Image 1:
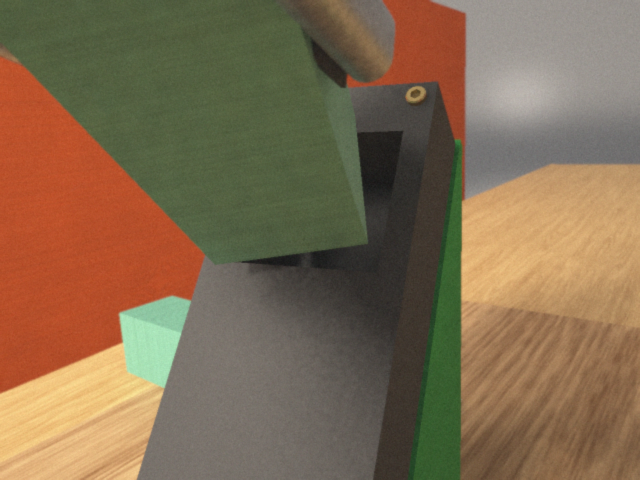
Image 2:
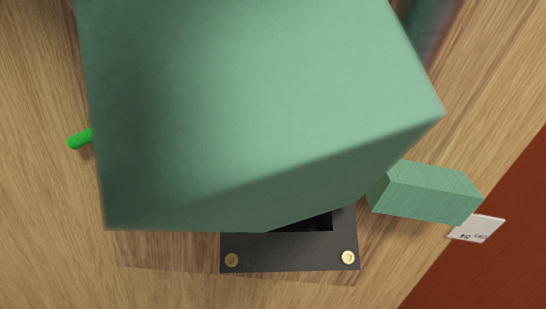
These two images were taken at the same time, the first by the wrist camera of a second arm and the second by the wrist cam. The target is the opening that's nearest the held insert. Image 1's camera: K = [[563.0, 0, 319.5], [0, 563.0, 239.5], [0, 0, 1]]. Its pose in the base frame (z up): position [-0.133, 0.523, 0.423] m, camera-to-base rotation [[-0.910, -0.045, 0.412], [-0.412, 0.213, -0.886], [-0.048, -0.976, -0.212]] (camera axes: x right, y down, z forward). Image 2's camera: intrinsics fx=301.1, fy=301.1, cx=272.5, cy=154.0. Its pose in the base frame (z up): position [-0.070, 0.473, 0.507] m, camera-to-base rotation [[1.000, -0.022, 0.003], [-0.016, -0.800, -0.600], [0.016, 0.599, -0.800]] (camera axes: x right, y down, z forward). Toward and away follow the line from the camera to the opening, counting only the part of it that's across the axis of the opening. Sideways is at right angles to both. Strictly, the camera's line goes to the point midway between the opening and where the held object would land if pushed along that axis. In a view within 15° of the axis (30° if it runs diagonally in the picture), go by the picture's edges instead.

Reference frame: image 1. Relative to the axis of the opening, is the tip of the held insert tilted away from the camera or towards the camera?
away
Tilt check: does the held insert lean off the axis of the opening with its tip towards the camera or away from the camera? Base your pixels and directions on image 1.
away
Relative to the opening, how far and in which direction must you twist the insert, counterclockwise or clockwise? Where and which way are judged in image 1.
Twist it 16° clockwise.
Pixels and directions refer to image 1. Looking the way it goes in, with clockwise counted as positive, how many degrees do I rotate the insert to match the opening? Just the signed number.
+16
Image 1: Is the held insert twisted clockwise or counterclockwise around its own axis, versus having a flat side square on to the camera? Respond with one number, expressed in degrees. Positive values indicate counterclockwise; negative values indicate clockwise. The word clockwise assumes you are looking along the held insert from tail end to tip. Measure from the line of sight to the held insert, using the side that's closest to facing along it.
-21
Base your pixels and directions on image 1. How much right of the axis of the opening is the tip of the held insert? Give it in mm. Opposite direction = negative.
-5.1
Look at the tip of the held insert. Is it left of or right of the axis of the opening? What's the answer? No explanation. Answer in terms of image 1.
left
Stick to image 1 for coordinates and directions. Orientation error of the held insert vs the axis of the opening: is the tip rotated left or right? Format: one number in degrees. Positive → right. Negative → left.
-7
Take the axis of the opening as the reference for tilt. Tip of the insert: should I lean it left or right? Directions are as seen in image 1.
Right.
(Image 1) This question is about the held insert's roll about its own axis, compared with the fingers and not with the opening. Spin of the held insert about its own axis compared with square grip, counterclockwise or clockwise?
counterclockwise
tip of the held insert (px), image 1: [287, 187]
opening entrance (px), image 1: [318, 196]
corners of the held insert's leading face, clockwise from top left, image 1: [218, 138], [354, 114], [368, 243], [214, 264]
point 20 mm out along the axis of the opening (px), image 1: [290, 160]
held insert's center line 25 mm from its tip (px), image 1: [260, 133]
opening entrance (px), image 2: [283, 184]
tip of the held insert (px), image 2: [293, 173]
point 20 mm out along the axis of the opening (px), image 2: [285, 175]
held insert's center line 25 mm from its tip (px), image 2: [287, 160]
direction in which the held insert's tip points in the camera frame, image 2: [0.16, 0.25, 0.95]
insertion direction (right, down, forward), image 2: [0.00, 0.28, 0.96]
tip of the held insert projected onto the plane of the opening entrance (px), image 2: [292, 178]
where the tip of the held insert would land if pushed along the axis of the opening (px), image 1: [302, 205]
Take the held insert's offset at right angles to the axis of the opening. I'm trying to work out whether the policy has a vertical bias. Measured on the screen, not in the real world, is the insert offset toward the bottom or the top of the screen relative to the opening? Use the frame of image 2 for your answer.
Top
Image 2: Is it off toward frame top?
Yes
